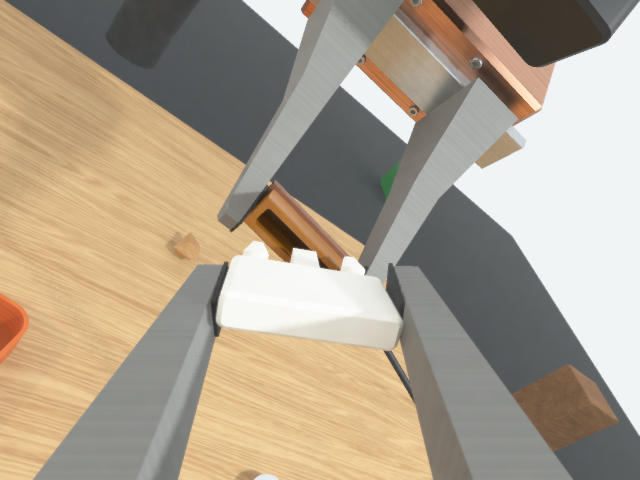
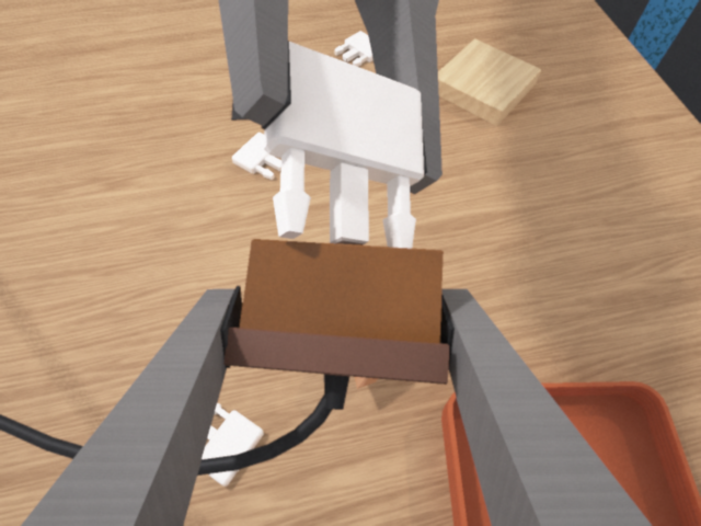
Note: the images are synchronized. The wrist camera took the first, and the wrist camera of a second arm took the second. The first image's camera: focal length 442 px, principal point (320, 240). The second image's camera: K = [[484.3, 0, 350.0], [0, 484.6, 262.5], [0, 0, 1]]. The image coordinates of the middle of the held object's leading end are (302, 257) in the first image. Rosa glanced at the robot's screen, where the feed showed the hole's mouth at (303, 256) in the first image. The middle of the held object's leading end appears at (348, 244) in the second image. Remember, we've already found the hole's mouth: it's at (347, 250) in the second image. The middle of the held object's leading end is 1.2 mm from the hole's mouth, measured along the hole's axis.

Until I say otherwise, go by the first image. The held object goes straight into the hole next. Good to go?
Not yet. Tilt the held object's tail end 3.6° to the left and 3.4° toward the viewer, pivoting on its leading end. Roll it 35.3° clockwise, as seen from its tail end. Then slide it straight in.
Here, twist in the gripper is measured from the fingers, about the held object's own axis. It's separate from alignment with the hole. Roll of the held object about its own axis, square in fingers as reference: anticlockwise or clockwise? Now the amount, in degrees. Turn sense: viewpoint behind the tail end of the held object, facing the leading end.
Clockwise, 10.4°
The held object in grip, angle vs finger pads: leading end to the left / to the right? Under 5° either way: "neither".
neither
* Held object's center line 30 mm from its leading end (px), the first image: (309, 305)
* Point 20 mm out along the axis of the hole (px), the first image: (301, 279)
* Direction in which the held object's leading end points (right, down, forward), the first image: [-0.08, -0.29, 0.95]
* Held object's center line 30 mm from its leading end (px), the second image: (348, 108)
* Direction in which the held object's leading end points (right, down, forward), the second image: [0.00, 0.97, -0.24]
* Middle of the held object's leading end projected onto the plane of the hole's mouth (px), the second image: (348, 250)
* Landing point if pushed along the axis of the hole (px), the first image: (303, 256)
